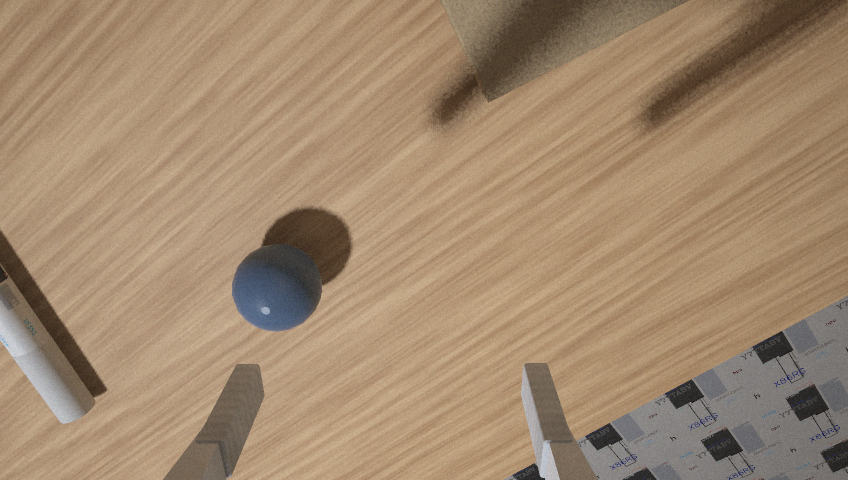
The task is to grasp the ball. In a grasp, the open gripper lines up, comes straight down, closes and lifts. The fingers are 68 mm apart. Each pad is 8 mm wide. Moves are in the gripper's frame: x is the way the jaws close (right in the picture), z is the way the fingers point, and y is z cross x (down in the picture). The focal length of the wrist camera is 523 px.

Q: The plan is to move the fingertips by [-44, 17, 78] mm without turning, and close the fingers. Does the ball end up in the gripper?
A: Yes.
